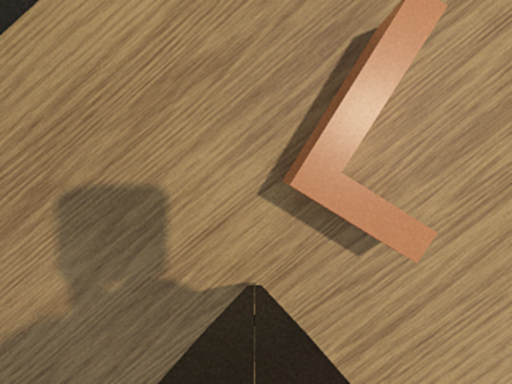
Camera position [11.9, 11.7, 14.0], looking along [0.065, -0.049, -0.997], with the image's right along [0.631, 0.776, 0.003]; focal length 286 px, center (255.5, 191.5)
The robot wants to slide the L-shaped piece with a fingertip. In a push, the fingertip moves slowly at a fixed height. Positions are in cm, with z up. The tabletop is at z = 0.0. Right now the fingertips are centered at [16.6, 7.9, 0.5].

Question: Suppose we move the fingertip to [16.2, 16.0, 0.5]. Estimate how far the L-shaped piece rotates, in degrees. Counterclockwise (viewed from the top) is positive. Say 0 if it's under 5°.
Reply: 32

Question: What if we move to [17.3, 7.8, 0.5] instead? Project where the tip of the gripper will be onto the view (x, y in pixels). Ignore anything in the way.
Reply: [261, 303]

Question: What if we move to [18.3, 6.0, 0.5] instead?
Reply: [246, 340]

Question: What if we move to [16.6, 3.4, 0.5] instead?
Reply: [185, 347]

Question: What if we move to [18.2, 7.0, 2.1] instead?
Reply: [263, 348]
